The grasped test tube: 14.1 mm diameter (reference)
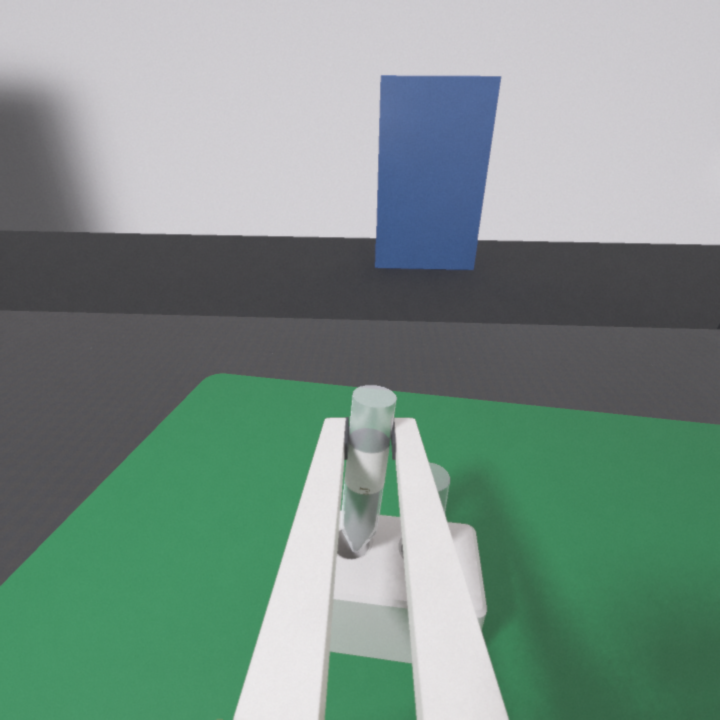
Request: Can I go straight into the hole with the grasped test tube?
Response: No. Swing the grasped test tube's top 5° left and 4° toward the camera, pivoting on its tip. Move the grasped test tube 2 mm left and 4 mm away from the camera. Then guide it straight in.
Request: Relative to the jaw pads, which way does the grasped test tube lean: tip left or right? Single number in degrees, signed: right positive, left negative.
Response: -6
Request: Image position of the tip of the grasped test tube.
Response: (356, 549)
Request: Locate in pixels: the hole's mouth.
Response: (351, 540)
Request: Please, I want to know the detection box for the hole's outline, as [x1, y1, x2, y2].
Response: [332, 524, 370, 557]
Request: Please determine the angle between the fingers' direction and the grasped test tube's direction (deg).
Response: 93
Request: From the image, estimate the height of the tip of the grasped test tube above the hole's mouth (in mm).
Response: 0
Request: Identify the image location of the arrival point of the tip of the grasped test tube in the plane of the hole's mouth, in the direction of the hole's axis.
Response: (356, 549)
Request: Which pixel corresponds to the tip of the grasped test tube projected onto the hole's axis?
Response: (351, 539)
